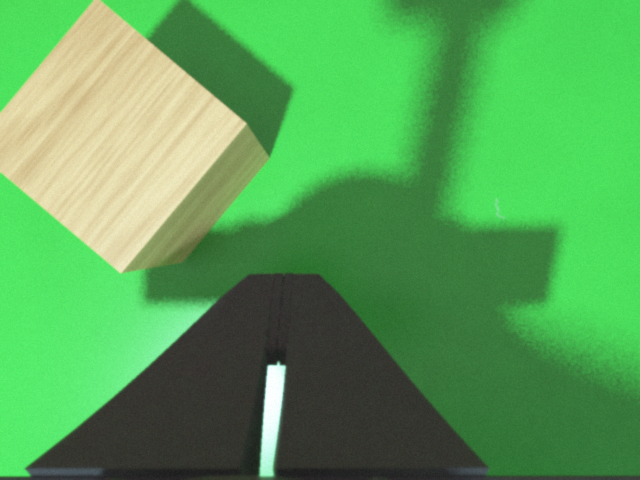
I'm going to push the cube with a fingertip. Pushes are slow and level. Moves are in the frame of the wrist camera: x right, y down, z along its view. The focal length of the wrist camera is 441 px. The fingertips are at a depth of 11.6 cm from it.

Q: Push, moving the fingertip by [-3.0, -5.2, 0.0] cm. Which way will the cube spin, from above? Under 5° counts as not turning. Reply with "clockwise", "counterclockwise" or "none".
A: counterclockwise

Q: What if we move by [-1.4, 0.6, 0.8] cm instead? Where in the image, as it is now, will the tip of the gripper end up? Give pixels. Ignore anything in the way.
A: [237, 301]

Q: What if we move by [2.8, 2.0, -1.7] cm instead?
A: [405, 378]

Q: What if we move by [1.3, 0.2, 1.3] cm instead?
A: [332, 284]
